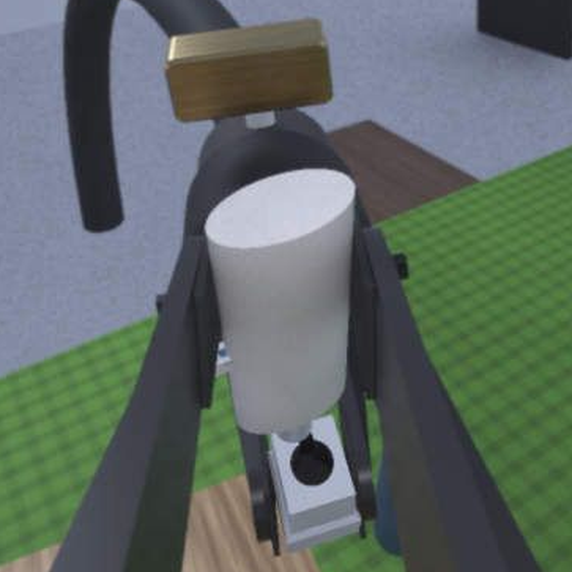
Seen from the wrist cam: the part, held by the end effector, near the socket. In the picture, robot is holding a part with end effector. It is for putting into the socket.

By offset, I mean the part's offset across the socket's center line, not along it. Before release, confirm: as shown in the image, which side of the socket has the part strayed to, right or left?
Left
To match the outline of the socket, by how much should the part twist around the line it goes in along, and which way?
Clockwise, 7.8°.
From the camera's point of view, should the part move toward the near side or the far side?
Toward the near side.
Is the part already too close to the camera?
No
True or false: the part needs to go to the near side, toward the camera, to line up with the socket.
True
